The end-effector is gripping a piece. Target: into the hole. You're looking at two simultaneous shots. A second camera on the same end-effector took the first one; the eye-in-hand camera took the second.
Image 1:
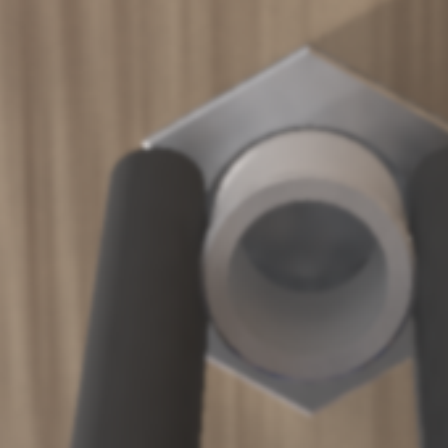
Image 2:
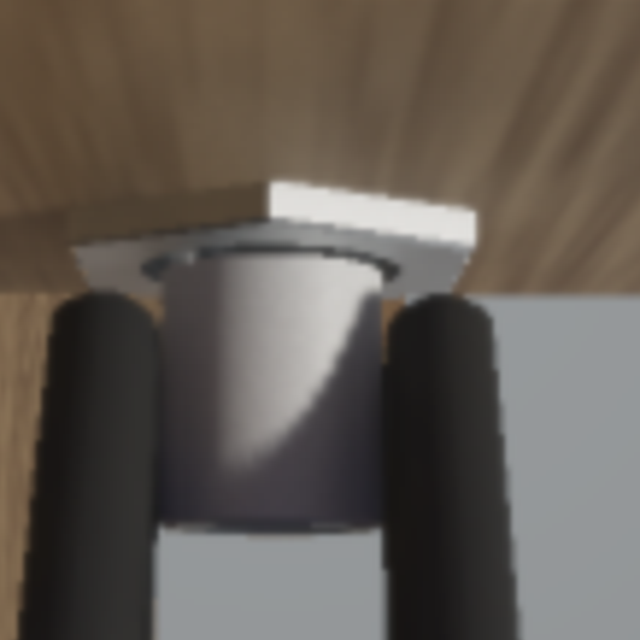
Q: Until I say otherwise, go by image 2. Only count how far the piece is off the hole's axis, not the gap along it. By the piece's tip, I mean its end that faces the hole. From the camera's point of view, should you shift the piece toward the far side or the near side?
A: The near side
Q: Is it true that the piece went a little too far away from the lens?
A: Yes
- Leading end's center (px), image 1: [308, 224]
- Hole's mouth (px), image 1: [309, 235]
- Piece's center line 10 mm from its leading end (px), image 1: [308, 251]
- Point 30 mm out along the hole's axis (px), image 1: [309, 333]
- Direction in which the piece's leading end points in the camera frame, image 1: [0.02, -0.13, 0.99]
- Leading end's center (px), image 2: [271, 277]
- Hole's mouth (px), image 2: [270, 272]
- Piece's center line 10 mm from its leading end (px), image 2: [270, 410]
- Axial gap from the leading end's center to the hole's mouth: 0.2 mm
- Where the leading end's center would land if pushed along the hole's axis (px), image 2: [271, 274]
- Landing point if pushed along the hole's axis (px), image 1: [308, 224]
